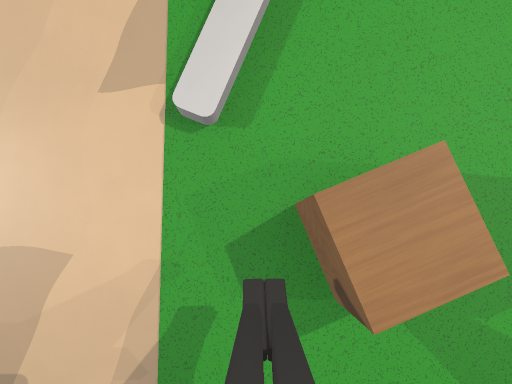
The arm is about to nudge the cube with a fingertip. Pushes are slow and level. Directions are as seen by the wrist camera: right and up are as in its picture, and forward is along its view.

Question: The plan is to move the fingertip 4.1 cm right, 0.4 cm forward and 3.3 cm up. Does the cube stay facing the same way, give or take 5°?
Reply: No.
